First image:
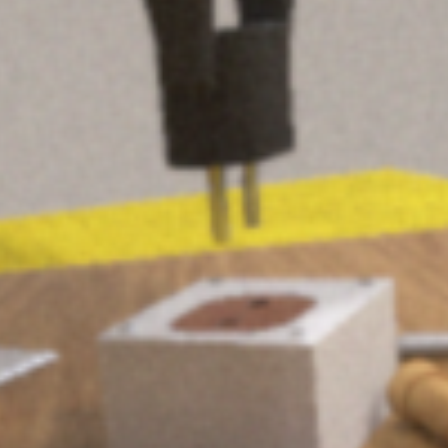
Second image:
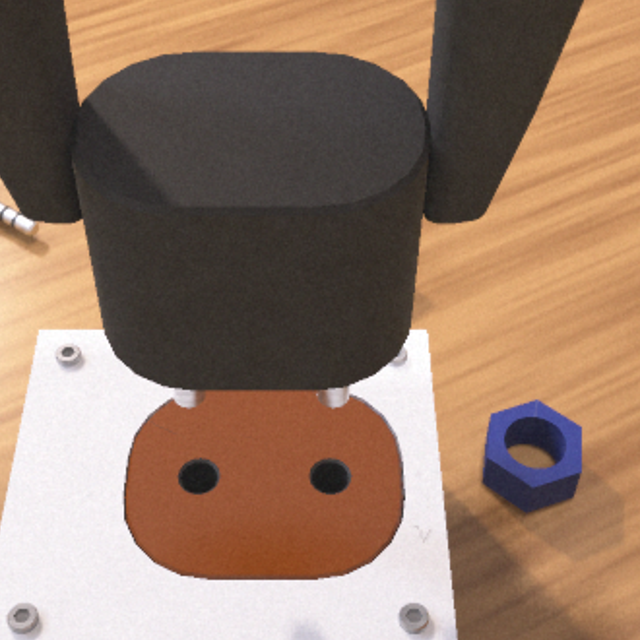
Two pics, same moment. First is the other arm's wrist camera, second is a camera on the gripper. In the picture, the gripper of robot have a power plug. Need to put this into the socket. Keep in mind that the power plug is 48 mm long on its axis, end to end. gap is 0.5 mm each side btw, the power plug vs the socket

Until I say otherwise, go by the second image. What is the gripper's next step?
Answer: It's lined up and straight, so push it straight in.
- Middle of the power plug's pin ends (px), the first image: (237, 234)
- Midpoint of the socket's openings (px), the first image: (243, 312)
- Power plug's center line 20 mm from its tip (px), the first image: (230, 150)
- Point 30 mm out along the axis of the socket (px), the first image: (234, 190)
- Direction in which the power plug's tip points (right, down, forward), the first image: [0.09, 0.95, 0.30]
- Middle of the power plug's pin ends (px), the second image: (261, 396)
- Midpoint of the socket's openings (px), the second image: (264, 476)
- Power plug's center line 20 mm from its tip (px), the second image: (257, 297)
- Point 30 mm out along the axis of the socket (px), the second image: (259, 346)
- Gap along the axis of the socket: 19 mm
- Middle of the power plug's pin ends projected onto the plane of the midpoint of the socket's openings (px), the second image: (264, 476)
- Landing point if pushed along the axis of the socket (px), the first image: (243, 312)
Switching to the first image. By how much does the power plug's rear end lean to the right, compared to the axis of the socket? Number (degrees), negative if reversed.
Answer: 0
